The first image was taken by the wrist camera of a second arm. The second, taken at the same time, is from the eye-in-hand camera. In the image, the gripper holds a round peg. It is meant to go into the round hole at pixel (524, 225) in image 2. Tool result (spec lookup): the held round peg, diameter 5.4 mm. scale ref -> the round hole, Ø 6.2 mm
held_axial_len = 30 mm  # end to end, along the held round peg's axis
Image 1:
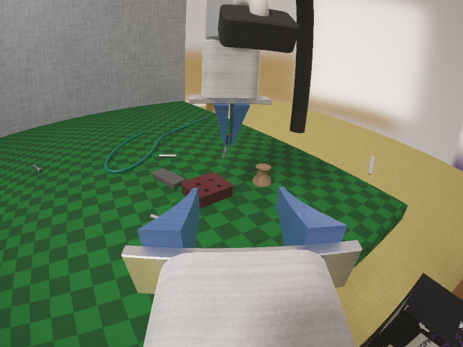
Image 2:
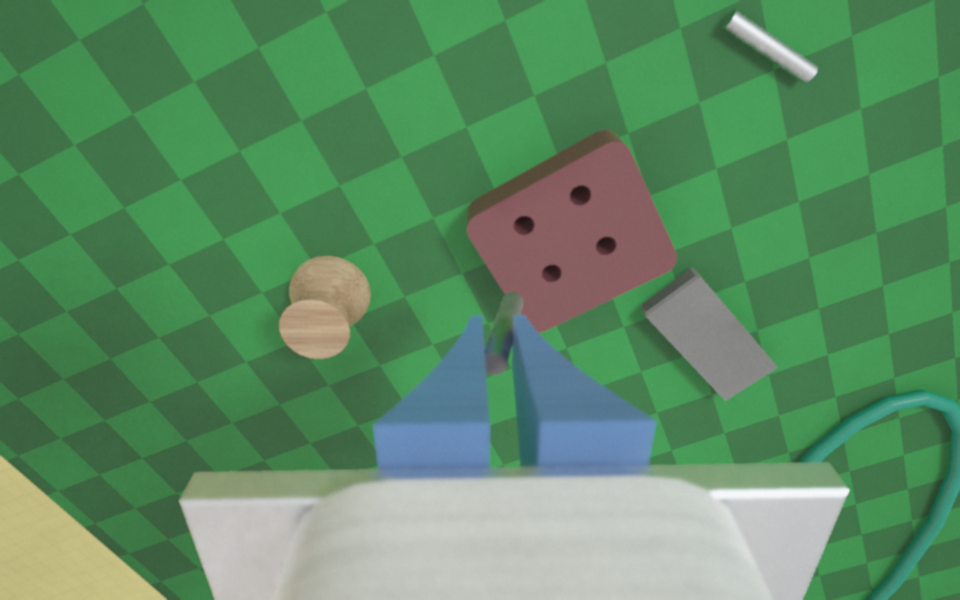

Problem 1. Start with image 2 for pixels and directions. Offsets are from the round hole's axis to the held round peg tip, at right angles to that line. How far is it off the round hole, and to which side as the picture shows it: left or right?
6.6 mm to the left
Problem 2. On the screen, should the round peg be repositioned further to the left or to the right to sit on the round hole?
It should be repositioned further to the right.
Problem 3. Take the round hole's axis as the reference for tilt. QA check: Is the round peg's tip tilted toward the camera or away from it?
The tip is tilted 5° away from the camera.
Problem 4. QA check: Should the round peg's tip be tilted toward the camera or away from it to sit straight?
The tip should be tilted 5° toward the camera.
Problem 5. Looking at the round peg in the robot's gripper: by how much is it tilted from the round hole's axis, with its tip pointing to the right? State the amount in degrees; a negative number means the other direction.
+11
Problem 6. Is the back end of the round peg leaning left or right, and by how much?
Left, 11°
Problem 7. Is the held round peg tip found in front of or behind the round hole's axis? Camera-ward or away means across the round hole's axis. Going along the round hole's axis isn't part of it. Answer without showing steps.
behind
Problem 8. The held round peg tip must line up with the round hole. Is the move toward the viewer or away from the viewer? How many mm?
5.1 mm toward
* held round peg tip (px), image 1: x=223, y=157
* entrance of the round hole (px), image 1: x=219, y=185
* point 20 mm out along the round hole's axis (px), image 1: x=219, y=171
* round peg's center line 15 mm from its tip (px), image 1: x=226, y=146
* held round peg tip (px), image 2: x=512, y=301
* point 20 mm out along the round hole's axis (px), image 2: x=530, y=253
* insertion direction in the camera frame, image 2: [-0.02, -0.49, 0.87]
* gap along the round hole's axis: 34.9 mm
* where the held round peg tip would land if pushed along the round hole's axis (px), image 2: x=505, y=244
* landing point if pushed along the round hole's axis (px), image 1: x=223, y=183
